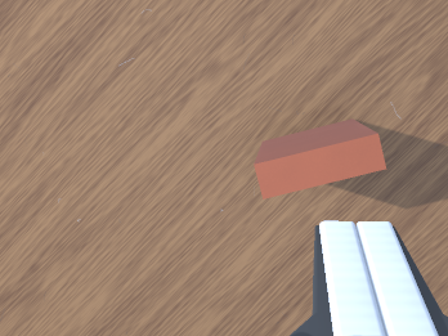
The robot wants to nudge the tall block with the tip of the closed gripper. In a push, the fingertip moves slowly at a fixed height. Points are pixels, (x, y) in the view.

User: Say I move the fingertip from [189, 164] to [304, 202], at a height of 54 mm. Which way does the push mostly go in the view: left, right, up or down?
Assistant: right

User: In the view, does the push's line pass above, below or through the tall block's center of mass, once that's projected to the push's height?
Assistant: Below it

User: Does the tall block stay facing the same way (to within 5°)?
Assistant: No.
